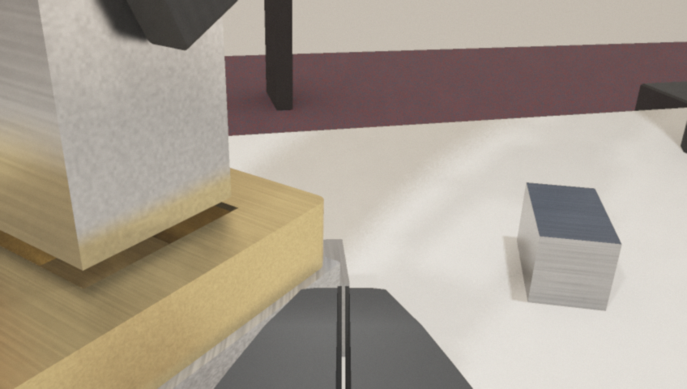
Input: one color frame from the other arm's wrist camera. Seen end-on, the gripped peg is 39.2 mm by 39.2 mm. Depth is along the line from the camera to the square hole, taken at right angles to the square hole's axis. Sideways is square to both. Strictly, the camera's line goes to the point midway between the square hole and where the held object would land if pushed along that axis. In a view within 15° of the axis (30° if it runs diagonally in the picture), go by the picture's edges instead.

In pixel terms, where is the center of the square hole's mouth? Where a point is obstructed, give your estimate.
(104, 216)
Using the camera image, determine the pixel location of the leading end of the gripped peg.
(103, 204)
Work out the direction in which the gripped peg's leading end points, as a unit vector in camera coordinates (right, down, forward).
[-0.03, 0.91, 0.42]
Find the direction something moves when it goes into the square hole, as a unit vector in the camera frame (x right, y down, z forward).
[-0.03, 0.91, 0.42]
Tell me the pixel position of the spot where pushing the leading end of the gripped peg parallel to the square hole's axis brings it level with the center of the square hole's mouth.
(104, 216)
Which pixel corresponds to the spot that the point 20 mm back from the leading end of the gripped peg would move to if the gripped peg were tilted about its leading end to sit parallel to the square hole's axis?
(90, 116)
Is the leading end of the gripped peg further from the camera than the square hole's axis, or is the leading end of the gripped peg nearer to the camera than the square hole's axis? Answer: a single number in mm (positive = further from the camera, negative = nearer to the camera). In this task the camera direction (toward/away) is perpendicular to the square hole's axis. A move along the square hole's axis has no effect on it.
0.0
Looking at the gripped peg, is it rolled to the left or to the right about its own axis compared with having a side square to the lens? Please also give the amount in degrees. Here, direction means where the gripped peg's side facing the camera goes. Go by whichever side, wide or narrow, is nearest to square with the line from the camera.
35 degrees right
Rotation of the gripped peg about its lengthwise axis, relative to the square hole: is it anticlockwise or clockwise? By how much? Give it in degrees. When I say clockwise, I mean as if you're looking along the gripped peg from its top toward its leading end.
0 degrees
